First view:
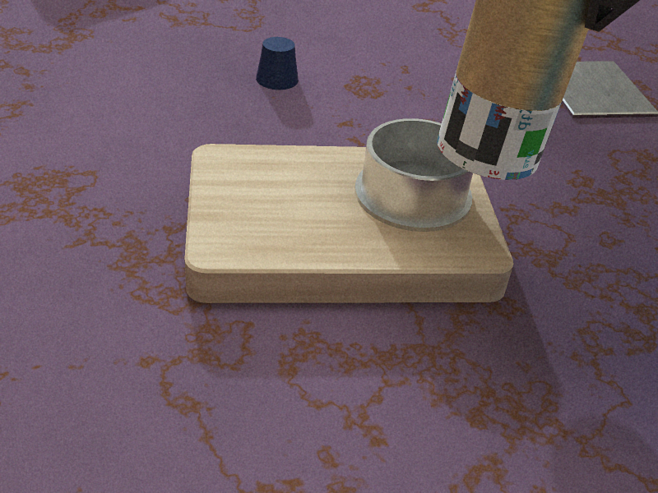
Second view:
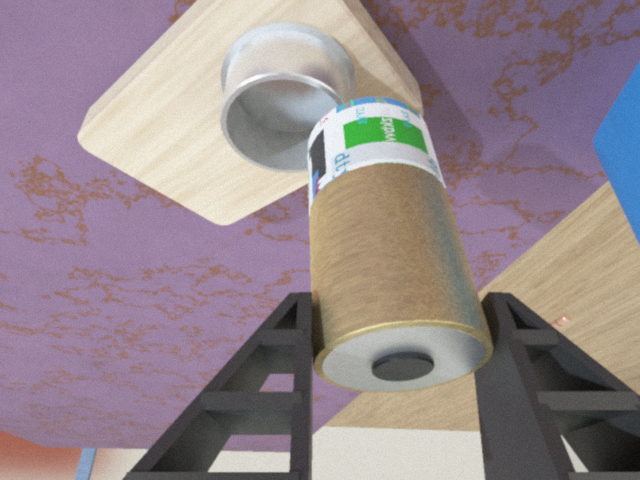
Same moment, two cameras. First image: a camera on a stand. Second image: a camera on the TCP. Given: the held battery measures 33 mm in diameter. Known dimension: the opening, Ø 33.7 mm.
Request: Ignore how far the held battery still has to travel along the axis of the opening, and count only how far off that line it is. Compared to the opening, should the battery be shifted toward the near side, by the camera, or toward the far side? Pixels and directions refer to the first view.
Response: Toward the far side, 8 mm.
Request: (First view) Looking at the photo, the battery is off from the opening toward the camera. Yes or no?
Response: Yes
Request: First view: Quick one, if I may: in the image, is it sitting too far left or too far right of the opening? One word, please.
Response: right
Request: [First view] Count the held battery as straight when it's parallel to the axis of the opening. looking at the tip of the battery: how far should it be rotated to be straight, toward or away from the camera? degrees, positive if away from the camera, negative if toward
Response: +5°
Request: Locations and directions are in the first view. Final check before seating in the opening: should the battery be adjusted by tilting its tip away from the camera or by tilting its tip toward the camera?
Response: It should be adjusted by tilting its tip 5° away from the camera.
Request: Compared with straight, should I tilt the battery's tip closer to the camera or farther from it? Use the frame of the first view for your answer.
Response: Farther from the camera.
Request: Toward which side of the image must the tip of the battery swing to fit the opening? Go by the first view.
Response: Right
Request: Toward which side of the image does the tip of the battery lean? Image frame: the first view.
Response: Left
